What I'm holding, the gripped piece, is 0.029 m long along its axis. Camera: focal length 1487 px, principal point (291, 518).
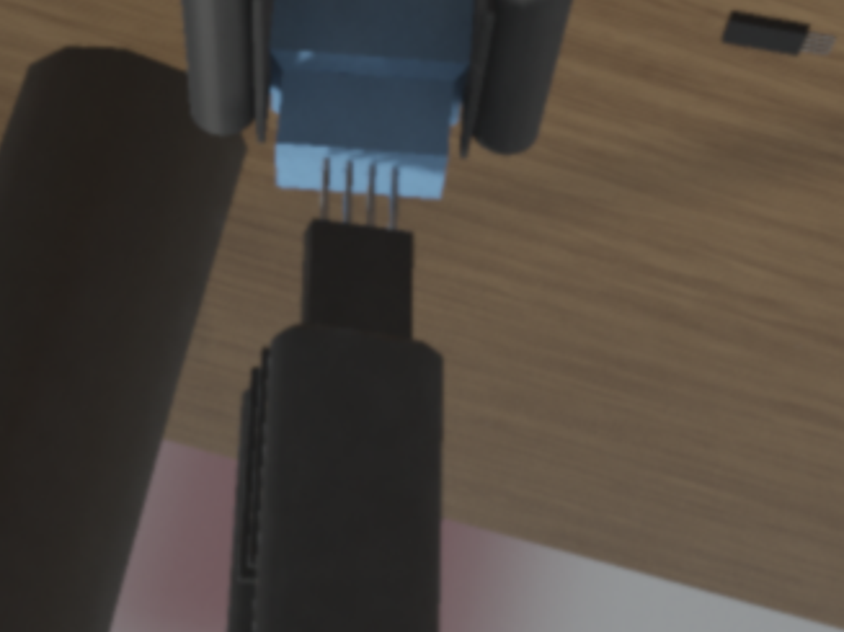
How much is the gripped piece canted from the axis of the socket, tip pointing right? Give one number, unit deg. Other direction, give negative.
-3
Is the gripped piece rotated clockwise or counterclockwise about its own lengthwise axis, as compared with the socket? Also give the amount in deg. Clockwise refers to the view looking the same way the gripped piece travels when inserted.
clockwise, 14°
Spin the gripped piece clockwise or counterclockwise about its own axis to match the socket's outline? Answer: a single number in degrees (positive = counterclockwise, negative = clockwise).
14
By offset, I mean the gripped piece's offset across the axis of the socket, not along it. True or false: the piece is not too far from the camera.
True
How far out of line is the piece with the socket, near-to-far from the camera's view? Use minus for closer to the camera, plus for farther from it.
-3 mm
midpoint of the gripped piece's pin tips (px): (360, 163)
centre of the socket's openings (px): (360, 171)
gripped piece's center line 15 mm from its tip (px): (357, 294)
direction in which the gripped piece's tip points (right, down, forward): [0.04, -0.97, 0.23]
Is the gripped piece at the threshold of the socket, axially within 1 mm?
yes
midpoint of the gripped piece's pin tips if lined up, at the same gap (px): (359, 175)
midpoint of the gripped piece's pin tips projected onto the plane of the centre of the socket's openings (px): (361, 159)
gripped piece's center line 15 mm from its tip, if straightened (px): (350, 296)
